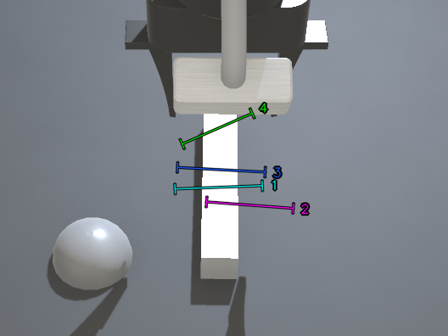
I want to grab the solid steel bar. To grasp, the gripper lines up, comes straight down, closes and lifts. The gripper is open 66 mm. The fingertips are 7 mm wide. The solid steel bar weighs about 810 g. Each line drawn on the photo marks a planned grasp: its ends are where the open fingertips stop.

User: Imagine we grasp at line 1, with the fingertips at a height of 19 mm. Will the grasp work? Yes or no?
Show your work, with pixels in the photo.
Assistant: Open fingertips: (175, 188) and (262, 185)
Way in: clear.
The fingers overlap it by 7 mm from their tips.
Width at the pads: 26 mm
Once gripped, the pads press on it about 5° from head-on.
Weight: about 810 g
Center of mass: (219, 187), 5 mm horizontally from the middle of where it's gripped
The pads can hold that.
Answer: Yes
